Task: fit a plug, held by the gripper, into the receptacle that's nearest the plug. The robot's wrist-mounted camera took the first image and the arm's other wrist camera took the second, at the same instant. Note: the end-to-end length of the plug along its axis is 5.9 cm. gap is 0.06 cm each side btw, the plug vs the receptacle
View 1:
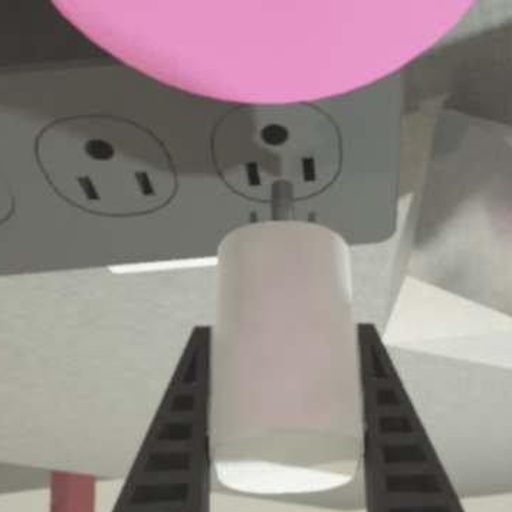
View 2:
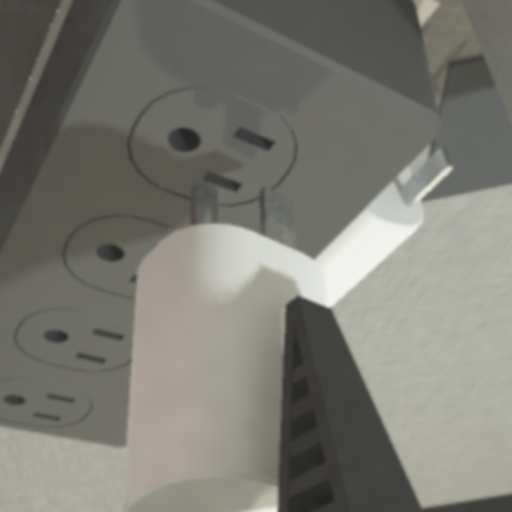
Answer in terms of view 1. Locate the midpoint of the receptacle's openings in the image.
(278, 155)

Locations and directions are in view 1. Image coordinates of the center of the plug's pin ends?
(282, 204)

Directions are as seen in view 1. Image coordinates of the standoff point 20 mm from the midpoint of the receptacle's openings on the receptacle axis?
(281, 226)

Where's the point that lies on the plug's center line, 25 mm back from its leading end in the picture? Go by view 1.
(284, 301)

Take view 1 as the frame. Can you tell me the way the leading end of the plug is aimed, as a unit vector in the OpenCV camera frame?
[-0.06, -0.87, 0.49]

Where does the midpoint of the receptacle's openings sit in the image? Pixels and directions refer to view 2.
(213, 151)

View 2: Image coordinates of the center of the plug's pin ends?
(232, 202)

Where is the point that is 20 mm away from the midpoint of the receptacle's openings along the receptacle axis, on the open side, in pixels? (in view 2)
(214, 235)

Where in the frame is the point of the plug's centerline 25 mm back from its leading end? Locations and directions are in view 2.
(233, 317)

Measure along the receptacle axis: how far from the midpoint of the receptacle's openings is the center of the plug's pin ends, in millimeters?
11.0 mm

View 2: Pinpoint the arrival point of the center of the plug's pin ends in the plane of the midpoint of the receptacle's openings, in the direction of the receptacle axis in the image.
(231, 158)

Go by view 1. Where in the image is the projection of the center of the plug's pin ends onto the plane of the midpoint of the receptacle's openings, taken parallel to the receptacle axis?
(280, 167)

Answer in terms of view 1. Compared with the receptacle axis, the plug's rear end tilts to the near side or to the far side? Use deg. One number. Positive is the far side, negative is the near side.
0

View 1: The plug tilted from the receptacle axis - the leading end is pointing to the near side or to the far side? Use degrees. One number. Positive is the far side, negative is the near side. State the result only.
0

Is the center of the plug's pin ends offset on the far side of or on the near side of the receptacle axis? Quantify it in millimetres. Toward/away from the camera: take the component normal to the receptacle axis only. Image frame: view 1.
3.6 mm to the far side

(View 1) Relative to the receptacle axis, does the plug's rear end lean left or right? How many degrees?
1 degree left

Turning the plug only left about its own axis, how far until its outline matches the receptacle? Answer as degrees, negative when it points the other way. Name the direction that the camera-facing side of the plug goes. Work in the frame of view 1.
6

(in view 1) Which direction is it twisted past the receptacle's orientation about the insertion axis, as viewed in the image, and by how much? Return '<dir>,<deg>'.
clockwise,6

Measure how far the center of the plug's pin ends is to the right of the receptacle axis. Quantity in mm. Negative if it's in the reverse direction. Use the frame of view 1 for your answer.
0.5
